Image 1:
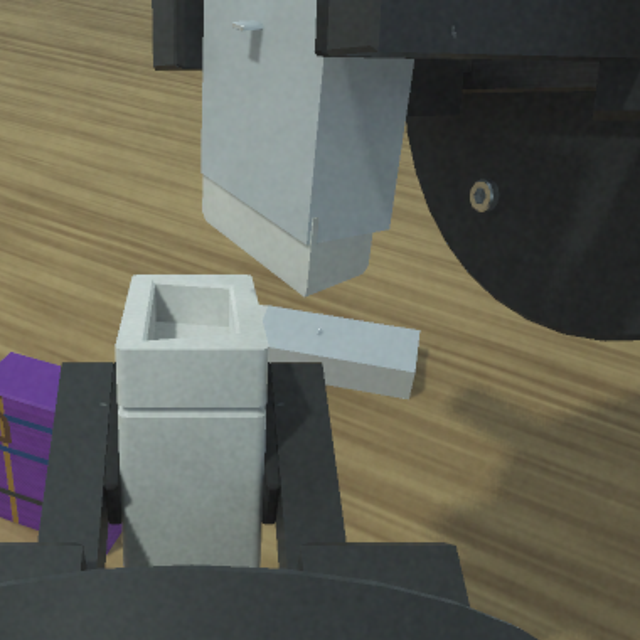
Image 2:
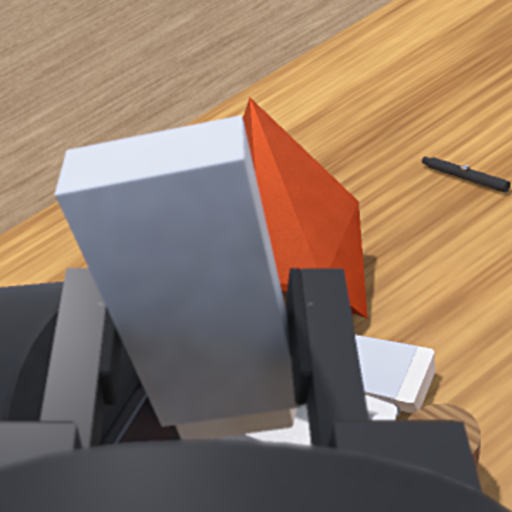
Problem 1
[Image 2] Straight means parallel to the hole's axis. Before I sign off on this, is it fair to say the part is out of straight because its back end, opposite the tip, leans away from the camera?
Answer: Yes
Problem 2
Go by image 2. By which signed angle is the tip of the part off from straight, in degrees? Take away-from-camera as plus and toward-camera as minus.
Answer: -3°
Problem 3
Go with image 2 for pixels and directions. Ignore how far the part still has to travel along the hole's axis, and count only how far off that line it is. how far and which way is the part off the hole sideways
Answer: 12.7 mm left
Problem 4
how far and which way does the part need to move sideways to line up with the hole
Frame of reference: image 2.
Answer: 12.7 mm right
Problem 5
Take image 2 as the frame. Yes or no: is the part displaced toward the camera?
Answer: Yes
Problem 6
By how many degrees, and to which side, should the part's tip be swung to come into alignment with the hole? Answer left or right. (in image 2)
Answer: 10 degrees, left
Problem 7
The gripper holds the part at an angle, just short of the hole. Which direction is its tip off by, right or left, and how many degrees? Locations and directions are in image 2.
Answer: Right, 10 degrees
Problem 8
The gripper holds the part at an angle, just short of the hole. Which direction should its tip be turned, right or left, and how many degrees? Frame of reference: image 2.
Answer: Left, 10 degrees
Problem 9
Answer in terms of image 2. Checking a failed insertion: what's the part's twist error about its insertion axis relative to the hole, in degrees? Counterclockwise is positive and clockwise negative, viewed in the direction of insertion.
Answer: 26°
